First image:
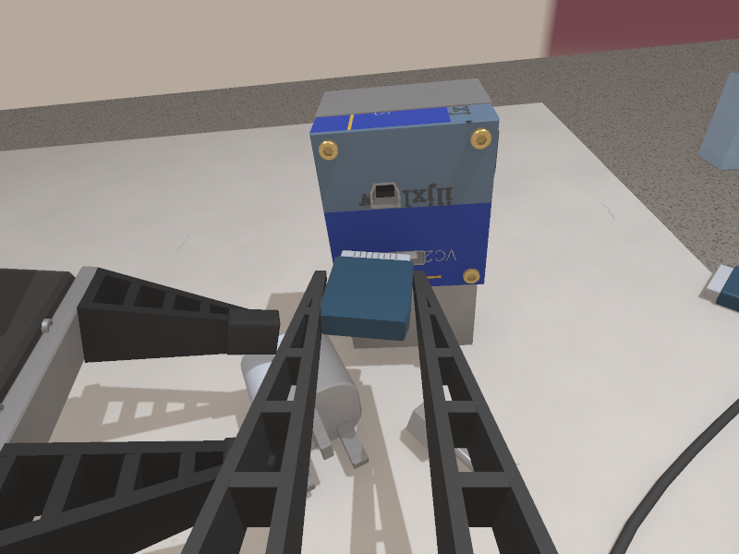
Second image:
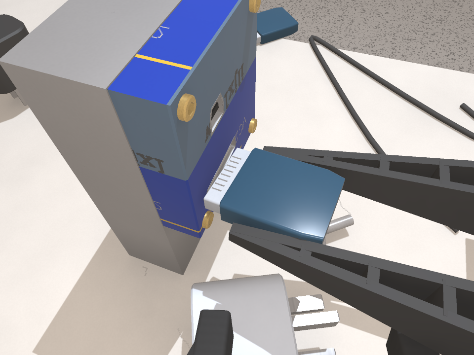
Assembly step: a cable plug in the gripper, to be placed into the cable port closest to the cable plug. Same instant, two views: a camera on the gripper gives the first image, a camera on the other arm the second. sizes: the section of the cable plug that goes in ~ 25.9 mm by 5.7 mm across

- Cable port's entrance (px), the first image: (390, 259)
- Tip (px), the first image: (375, 258)
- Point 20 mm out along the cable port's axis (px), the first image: (389, 293)
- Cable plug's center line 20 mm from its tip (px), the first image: (369, 290)
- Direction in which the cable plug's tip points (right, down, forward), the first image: [0.11, -0.58, 0.81]
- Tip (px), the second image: (221, 176)
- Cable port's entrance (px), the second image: (222, 167)
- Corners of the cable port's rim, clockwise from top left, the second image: (234, 135), (235, 146), (208, 200), (206, 191)
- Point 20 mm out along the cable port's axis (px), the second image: (275, 183)
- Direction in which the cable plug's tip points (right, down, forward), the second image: [-0.90, -0.30, 0.30]
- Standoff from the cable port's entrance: 2 mm
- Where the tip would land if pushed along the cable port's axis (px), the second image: (216, 174)
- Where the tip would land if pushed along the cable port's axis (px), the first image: (376, 255)
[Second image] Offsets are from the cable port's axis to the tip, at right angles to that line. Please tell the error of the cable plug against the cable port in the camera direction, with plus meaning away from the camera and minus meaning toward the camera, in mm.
-5 mm
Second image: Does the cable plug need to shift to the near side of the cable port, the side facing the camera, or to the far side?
far
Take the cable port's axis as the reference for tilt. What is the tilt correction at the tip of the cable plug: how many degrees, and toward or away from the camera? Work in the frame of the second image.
4.8° toward the camera
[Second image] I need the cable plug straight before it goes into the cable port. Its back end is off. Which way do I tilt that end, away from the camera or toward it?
Away from the camera.
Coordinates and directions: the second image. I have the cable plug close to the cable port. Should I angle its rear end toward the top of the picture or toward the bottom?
Top
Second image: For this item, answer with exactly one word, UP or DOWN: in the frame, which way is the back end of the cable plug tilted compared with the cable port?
DOWN
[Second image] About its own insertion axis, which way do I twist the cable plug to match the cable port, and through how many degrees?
Counterclockwise, through 5.3 degrees.
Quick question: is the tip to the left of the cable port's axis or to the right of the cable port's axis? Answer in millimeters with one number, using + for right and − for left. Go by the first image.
-5
